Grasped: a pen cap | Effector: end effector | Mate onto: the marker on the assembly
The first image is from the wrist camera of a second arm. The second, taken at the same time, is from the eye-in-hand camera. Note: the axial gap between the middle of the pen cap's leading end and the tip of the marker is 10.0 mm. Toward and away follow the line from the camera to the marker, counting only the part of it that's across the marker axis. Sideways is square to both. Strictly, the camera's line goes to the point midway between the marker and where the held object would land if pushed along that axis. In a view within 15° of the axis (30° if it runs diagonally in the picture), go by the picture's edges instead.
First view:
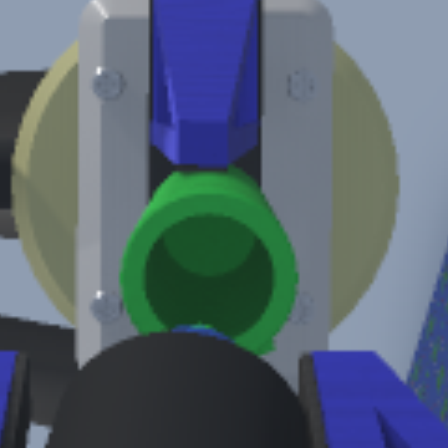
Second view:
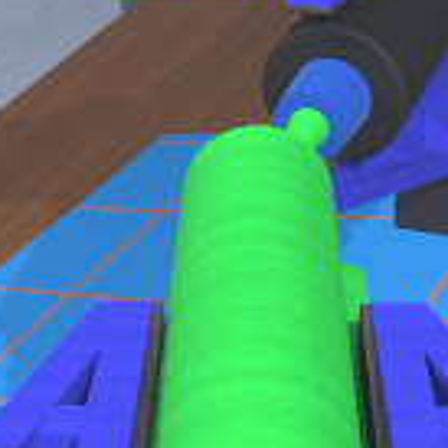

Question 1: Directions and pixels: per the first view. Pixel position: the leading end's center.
(208, 278)
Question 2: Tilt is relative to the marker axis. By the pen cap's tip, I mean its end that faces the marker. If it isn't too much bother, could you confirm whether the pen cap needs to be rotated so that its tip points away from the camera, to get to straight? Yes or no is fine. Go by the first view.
Yes
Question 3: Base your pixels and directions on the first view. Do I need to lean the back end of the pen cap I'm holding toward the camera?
Yes.
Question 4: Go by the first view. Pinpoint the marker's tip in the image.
(201, 340)
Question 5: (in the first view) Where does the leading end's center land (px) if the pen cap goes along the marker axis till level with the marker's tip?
(197, 339)
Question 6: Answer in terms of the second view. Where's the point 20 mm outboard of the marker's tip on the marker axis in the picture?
(219, 248)
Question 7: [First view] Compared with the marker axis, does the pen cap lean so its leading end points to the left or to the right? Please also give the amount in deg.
right, 1 degree
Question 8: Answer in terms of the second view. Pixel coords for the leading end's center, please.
(258, 193)
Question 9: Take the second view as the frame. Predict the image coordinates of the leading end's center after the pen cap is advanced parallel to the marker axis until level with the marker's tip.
(292, 147)
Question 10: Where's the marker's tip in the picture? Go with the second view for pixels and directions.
(292, 150)
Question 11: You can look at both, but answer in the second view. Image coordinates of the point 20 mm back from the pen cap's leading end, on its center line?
(257, 296)
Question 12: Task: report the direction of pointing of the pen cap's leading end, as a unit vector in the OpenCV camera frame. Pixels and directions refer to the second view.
[0.00, -0.37, 0.93]
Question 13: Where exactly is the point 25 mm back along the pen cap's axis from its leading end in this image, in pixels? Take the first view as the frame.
(209, 248)
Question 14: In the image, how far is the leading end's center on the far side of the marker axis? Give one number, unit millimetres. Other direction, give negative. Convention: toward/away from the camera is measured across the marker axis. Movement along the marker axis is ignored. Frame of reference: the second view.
-0.3
